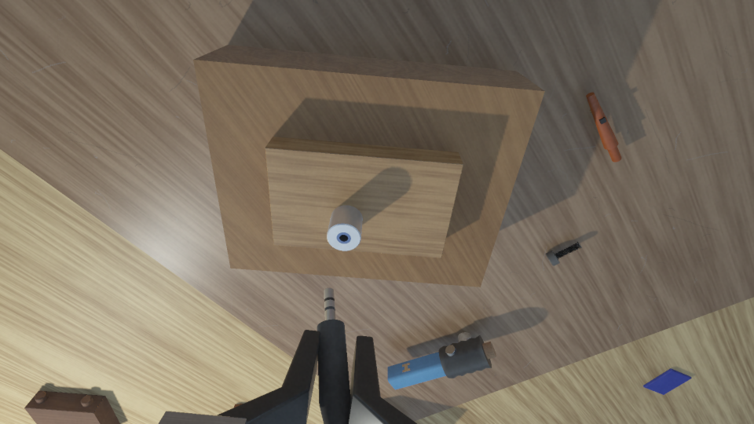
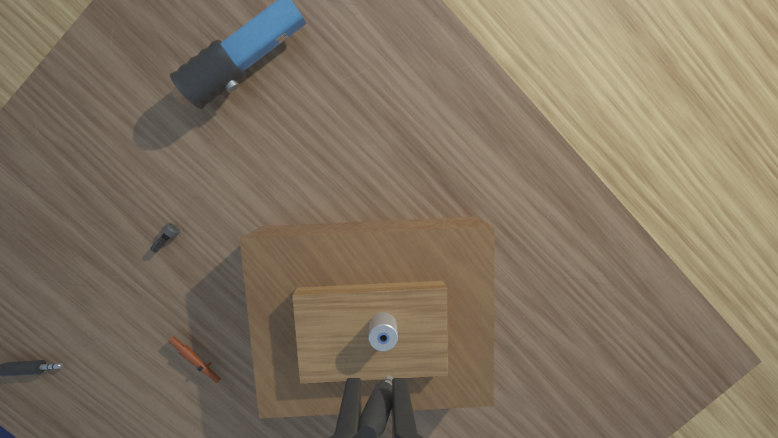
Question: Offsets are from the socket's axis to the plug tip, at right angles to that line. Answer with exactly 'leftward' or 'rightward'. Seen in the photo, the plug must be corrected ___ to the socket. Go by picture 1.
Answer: rightward

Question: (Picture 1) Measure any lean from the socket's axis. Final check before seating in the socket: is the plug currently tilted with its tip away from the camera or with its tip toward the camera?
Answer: It is tilted with its tip 11° toward the camera.

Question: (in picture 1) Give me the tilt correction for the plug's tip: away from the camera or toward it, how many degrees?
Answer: Away from the camera, 11°

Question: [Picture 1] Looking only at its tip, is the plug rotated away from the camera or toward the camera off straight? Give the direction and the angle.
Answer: Toward the camera, 11°

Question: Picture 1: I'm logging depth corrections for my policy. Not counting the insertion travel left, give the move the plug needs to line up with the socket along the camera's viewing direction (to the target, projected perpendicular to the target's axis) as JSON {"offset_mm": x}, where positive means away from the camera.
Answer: {"offset_mm": 1.6}

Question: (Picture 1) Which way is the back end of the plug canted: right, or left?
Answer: It's canted right.
